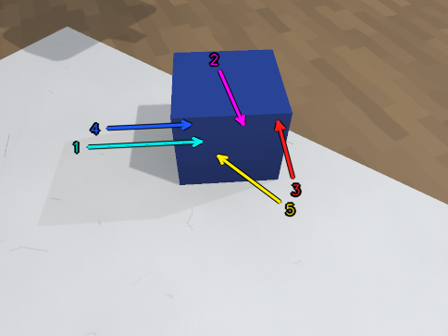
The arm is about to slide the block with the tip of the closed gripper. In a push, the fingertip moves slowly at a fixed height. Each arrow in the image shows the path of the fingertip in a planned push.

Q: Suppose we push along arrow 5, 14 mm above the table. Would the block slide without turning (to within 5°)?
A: No
